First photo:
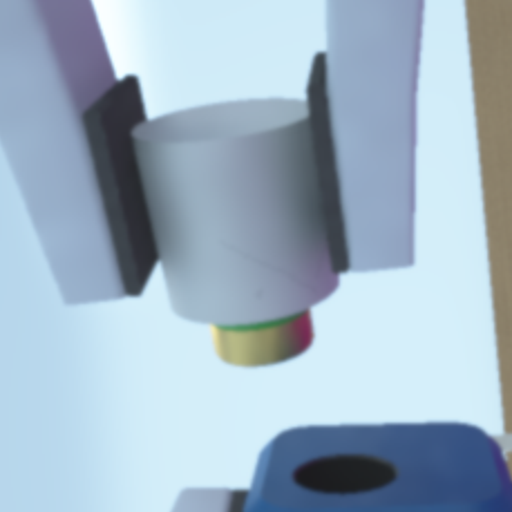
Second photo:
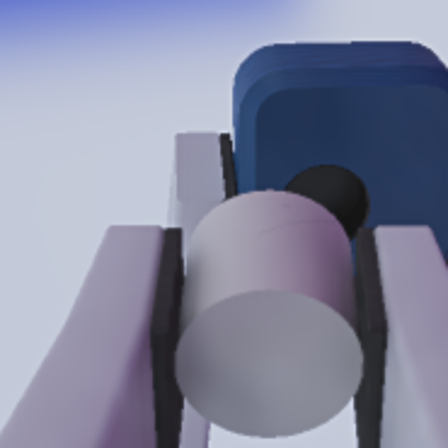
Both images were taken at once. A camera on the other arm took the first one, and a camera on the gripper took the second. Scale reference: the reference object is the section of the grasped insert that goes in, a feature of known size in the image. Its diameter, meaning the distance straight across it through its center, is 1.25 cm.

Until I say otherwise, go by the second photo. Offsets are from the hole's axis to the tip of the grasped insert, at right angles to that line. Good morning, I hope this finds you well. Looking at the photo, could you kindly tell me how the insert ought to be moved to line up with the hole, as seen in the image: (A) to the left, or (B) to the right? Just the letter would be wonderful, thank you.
B

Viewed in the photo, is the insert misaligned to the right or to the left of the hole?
Left

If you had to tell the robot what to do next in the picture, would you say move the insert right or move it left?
I'd say move it right.

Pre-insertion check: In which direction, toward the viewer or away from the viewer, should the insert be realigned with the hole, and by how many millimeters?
Away from the viewer, 6 mm

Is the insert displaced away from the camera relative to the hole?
No

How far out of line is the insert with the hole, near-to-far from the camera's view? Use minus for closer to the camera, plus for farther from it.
-6 mm

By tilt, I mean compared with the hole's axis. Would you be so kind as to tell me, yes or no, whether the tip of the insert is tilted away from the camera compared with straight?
No

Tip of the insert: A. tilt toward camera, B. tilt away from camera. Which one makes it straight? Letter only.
B

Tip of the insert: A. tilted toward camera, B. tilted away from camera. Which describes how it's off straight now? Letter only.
A

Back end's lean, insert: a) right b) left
b
